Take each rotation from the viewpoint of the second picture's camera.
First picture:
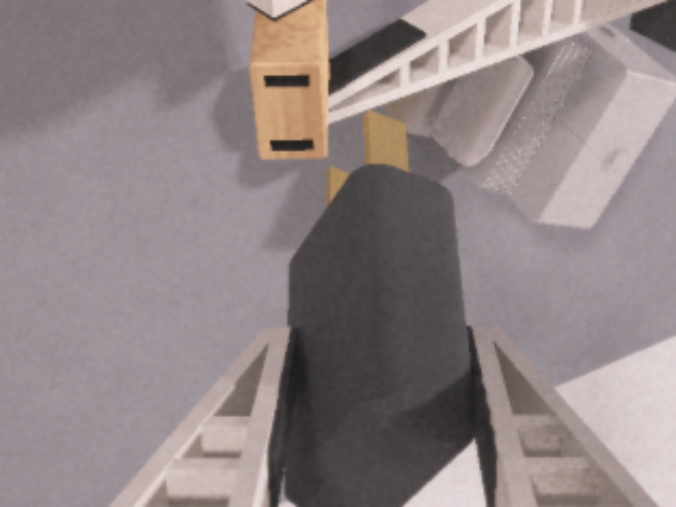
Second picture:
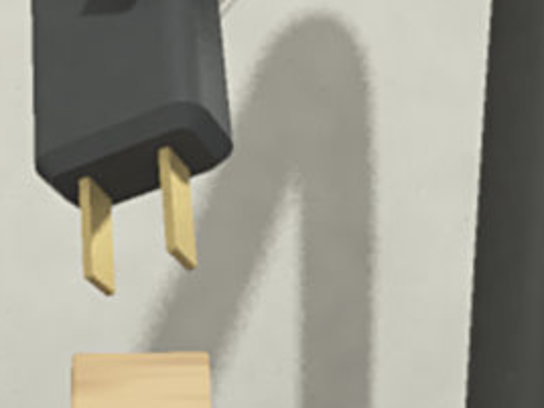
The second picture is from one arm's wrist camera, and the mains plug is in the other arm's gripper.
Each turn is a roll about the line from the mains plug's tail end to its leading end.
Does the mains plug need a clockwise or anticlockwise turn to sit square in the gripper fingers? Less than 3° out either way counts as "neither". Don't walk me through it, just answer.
clockwise

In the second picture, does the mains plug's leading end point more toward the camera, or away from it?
toward
